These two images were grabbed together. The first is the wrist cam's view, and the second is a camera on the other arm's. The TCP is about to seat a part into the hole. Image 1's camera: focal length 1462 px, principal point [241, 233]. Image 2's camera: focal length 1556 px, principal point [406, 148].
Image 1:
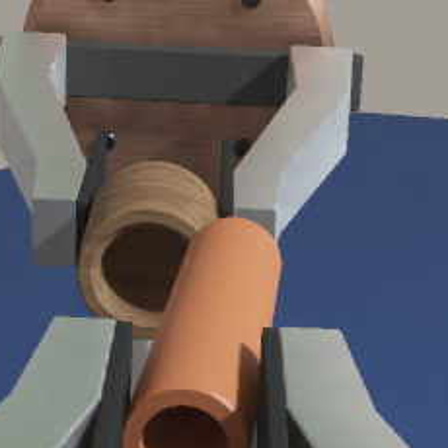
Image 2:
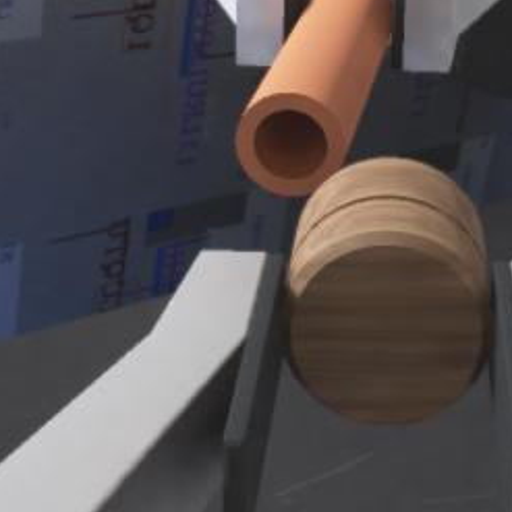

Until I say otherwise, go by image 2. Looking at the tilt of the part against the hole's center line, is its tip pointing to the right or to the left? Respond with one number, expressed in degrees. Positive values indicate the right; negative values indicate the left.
-5
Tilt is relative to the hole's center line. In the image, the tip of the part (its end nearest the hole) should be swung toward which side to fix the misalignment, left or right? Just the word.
right
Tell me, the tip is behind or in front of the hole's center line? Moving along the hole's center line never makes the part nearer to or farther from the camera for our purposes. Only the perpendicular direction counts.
in front
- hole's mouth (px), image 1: [147, 275]
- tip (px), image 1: [233, 263]
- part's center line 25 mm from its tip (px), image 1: [217, 323]
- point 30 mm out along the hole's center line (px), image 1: [136, 356]
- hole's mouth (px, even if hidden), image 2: [389, 245]
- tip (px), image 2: [290, 144]
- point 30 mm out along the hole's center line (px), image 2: [392, 166]
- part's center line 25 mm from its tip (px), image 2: [319, 84]
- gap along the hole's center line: 1.3 cm
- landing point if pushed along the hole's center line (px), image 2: [281, 179]
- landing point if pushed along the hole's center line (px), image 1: [233, 231]
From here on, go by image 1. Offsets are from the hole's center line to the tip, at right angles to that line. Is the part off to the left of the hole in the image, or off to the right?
It's off to the right.
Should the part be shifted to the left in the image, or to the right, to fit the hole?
It should be shifted to the left.
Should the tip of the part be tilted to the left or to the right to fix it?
The tip should be tilted to the left.
